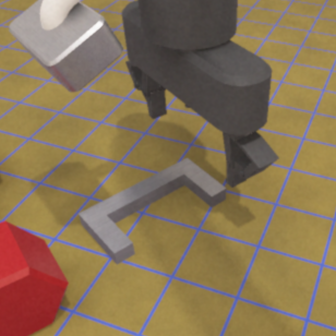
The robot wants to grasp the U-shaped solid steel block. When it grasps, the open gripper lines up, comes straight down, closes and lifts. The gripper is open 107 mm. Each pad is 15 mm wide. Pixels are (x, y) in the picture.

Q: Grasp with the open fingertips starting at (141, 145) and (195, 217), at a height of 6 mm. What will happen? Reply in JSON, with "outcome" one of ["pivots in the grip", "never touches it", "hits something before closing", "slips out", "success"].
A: {"outcome": "success"}
